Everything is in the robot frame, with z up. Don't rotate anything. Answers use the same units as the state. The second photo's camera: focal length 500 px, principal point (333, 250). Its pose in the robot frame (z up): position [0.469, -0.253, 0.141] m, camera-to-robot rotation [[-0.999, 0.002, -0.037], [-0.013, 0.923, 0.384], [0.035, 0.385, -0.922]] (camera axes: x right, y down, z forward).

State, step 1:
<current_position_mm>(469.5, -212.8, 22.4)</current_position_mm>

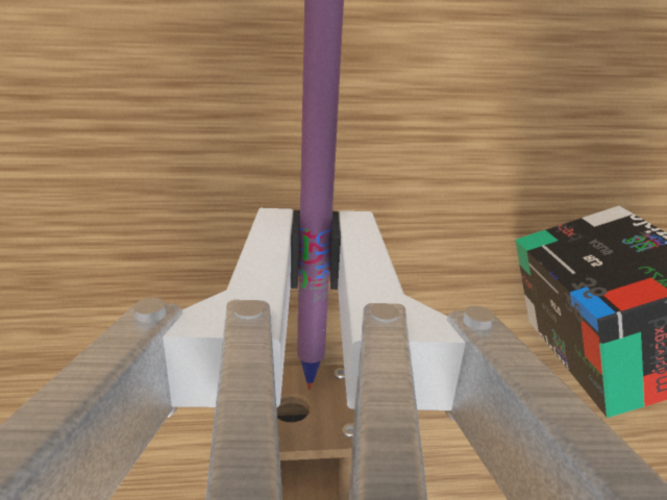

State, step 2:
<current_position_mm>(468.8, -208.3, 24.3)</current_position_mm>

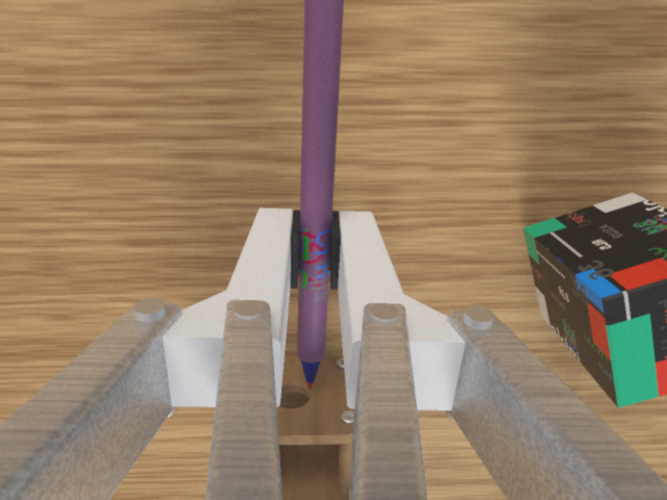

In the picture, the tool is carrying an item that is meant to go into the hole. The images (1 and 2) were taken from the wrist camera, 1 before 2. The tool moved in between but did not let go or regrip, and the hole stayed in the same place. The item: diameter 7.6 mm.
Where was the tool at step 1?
(469.5, -212.8, 22.4)
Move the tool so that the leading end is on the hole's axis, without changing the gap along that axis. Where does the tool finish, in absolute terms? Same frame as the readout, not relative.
(473.8, -208.3, 24.5)
